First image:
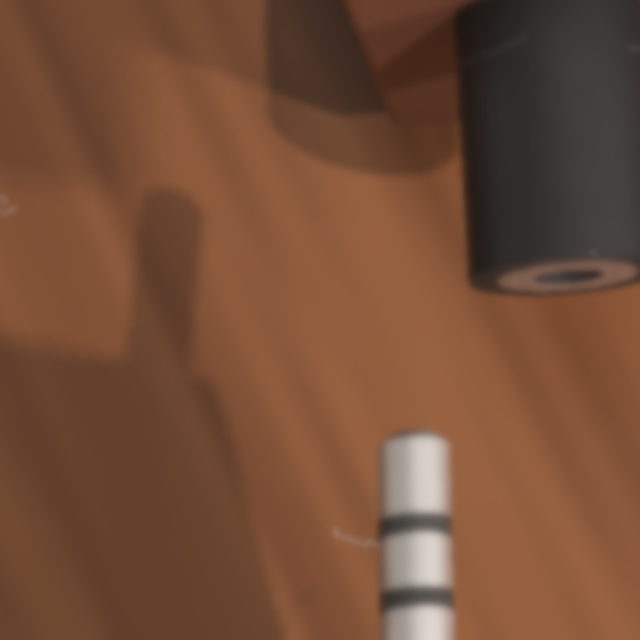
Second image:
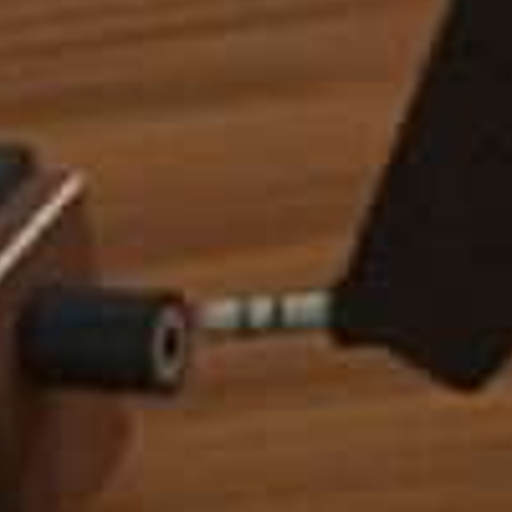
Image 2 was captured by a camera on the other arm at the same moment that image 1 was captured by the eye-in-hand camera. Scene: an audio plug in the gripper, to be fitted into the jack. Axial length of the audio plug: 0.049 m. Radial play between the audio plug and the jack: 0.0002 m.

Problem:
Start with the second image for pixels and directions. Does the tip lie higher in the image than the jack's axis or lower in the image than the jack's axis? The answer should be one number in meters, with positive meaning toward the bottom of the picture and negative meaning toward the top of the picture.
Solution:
-0.0024
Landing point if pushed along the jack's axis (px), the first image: [405, 260]
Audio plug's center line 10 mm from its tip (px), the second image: [302, 315]
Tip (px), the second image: [208, 322]
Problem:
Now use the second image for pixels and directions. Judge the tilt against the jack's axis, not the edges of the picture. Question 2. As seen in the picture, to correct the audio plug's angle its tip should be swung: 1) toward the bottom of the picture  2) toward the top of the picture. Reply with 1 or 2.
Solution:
2
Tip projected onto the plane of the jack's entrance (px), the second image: [124, 316]
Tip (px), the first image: [413, 436]
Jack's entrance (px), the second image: [170, 344]
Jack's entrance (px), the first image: [568, 276]
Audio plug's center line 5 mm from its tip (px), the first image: [415, 537]
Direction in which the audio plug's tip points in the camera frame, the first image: [-0.09, -0.89, 0.44]
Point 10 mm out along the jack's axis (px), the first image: [581, 461]
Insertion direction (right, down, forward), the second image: [-0.98, -0.04, 0.21]
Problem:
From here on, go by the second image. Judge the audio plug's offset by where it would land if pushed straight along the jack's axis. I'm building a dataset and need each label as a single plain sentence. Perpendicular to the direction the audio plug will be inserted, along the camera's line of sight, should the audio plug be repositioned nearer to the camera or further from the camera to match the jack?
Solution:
It should be repositioned further from the camera.
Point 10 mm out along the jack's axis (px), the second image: [261, 350]
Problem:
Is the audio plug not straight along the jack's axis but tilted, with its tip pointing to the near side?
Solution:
No
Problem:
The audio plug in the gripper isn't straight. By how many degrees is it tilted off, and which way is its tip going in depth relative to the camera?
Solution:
5.5°, tip away from the camera
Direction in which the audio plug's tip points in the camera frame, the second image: [-0.95, 0.09, 0.29]
